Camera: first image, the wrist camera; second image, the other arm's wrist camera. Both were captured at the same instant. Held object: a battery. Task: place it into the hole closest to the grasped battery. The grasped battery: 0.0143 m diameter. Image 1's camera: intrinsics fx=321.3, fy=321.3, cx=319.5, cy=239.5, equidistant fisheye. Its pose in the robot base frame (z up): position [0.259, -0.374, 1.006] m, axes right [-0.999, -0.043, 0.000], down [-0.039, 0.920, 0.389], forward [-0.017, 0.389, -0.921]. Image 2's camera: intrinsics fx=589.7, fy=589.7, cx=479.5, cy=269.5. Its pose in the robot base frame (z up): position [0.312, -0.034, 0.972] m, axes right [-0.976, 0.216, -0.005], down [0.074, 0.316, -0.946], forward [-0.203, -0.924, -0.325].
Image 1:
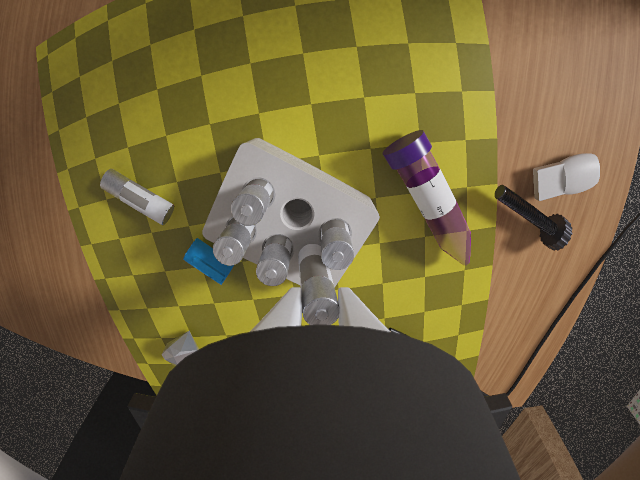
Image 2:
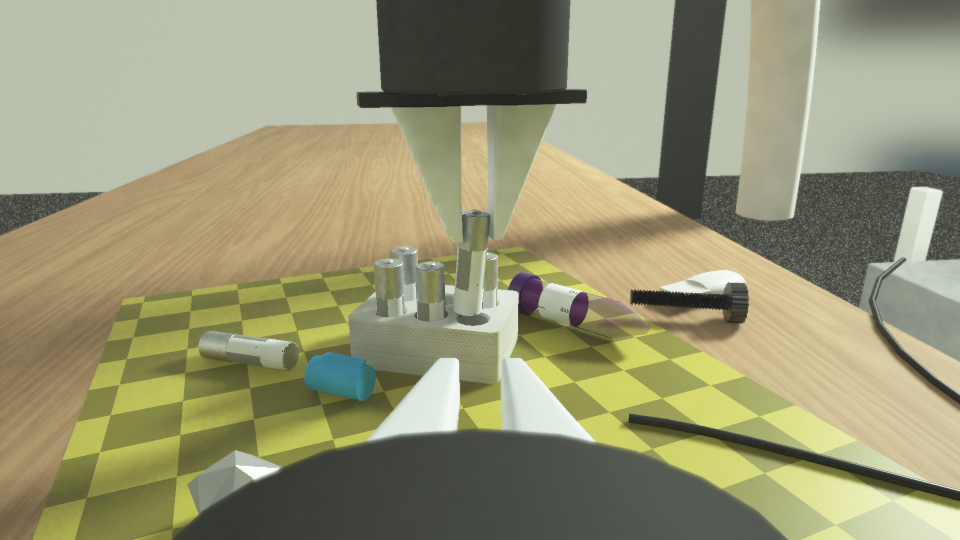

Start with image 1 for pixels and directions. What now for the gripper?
Swing the battery's rear end 5° to the left, pivoting on its tip. Move the battery 2 mm to the right and 7 mm away from the viewer. Then guide it straight in.
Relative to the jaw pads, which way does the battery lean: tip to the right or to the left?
Left
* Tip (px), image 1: (312, 256)
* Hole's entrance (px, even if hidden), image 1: (314, 267)
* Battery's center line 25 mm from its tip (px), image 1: (316, 280)
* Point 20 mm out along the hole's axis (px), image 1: (314, 286)
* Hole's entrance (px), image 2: (473, 318)
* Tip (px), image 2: (467, 310)
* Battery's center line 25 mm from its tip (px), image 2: (471, 263)
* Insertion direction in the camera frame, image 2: [0.00, 0.95, 0.32]
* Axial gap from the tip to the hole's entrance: 1 mm
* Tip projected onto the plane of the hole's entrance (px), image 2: (467, 313)
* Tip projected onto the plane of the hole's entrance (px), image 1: (312, 254)
